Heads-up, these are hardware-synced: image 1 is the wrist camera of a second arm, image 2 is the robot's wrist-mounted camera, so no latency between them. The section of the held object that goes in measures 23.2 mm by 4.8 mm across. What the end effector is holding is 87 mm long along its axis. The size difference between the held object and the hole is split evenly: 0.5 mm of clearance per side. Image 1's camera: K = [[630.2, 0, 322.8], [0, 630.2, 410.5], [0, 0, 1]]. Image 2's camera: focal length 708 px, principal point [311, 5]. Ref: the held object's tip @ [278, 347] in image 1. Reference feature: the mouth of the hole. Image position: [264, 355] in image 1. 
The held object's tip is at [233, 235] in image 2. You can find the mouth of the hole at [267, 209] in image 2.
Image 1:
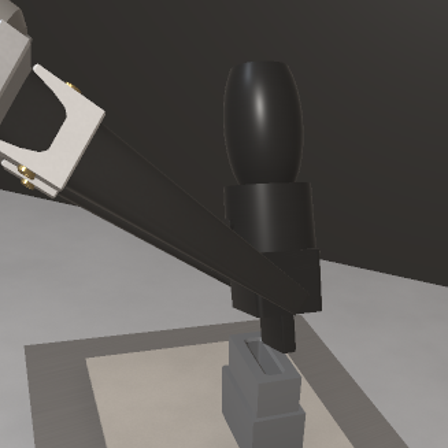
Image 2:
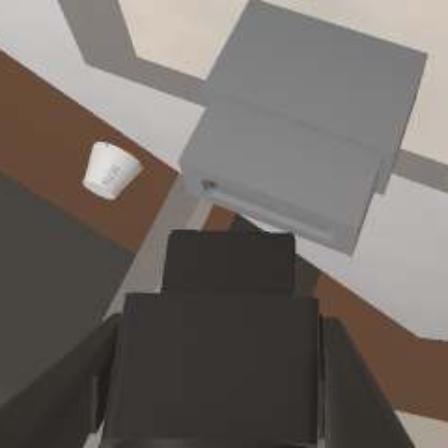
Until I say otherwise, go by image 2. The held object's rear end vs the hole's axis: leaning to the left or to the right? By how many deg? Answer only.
Right, 19.2°

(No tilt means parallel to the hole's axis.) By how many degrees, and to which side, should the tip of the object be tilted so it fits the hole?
19.2° to the right

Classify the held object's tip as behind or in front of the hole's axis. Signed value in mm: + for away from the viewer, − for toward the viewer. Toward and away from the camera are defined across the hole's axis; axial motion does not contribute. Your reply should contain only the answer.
4.2

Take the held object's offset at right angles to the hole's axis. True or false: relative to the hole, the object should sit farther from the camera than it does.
False

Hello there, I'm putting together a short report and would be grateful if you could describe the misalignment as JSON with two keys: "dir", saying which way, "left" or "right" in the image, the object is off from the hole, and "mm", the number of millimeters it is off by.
{"dir": "left", "mm": 3.8}
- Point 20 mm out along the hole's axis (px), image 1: [266, 304]
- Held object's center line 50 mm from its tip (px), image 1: [268, 196]
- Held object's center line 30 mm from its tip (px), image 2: [217, 423]
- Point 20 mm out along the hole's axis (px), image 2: [220, 318]
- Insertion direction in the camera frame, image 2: [0.35, -0.75, 0.56]
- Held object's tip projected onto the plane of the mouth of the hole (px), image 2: [245, 208]
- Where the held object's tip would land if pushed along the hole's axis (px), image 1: [277, 360]

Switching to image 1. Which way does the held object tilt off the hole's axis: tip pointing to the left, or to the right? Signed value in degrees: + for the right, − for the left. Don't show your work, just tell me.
7.2

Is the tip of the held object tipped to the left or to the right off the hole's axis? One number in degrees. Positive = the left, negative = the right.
-7.2

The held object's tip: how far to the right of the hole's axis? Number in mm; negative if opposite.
4.9

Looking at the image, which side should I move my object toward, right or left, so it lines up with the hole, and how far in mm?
Left, 4.9 mm
